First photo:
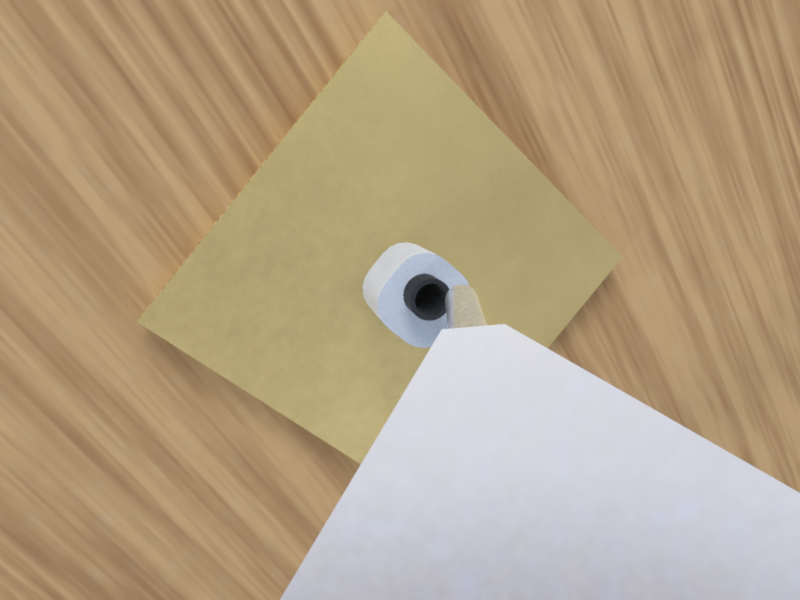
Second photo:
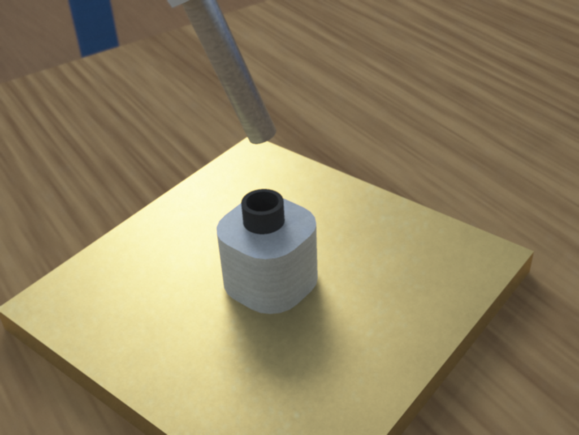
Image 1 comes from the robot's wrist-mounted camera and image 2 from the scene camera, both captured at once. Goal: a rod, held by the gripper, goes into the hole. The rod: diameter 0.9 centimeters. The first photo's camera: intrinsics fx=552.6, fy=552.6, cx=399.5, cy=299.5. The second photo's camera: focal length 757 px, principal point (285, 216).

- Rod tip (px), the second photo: (262, 134)
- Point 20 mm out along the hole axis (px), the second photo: (257, 148)
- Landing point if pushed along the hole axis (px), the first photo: (435, 284)
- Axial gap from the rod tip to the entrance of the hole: 21.6 mm
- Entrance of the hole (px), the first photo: (431, 299)
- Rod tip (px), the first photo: (461, 300)
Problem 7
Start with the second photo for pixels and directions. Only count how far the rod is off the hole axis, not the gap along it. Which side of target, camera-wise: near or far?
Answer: Far.
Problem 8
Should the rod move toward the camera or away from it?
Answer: toward
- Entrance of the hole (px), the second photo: (262, 201)
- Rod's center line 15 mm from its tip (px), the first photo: (464, 316)
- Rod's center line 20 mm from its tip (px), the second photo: (236, 80)
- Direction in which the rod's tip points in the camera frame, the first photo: [0.05, -0.26, 0.96]
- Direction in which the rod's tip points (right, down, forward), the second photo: [0.35, 0.71, 0.61]
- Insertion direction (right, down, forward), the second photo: [0.05, 0.78, 0.63]
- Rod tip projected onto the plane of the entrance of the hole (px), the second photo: (266, 191)
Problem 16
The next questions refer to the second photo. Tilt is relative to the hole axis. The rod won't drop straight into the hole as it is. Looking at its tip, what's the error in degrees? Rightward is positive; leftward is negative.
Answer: +18°
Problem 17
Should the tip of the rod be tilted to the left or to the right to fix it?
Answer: The tip should be tilted to the left.
